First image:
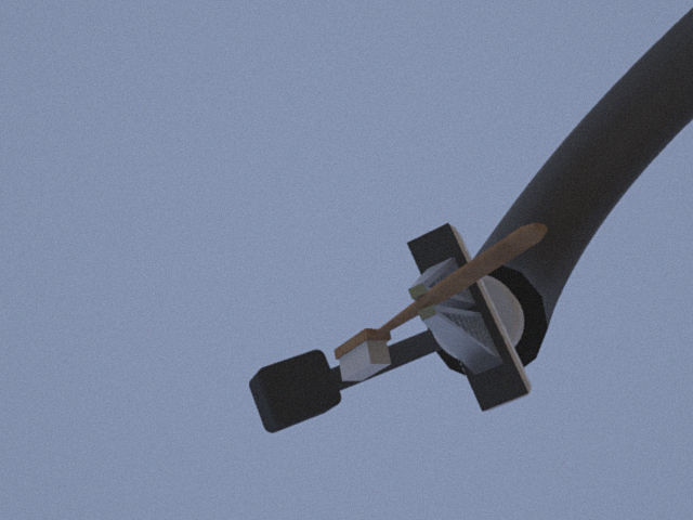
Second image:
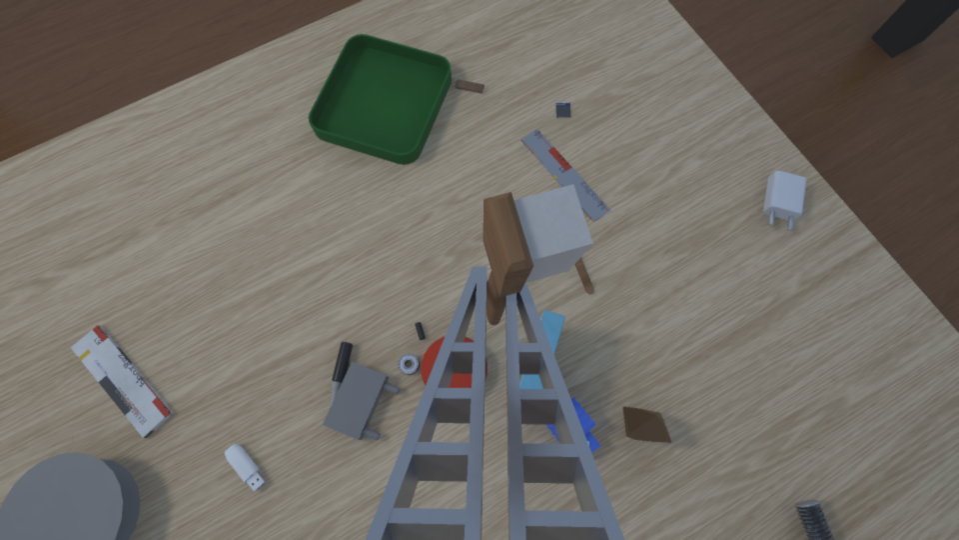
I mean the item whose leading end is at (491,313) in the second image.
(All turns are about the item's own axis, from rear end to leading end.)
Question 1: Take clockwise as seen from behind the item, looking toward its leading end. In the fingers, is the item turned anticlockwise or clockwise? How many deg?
anticlockwise, 16°
